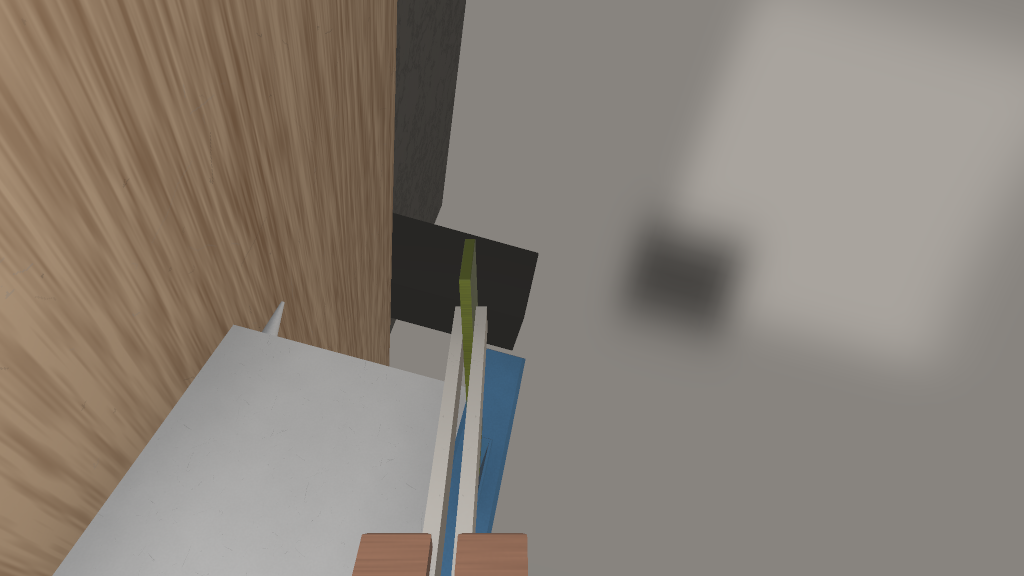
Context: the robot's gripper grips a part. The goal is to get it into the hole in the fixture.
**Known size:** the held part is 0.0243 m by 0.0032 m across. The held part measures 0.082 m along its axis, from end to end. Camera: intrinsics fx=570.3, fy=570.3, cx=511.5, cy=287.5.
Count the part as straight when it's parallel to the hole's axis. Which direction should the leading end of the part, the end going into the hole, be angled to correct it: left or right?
left
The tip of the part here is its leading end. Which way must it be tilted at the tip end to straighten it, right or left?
left
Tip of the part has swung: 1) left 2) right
2
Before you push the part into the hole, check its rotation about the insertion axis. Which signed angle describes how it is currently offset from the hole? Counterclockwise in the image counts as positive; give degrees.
+9°
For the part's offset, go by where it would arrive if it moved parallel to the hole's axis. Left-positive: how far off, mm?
2.6 mm
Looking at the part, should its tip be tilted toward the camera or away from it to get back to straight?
away
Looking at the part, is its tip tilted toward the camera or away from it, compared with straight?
toward
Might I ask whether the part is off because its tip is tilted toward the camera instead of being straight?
Yes
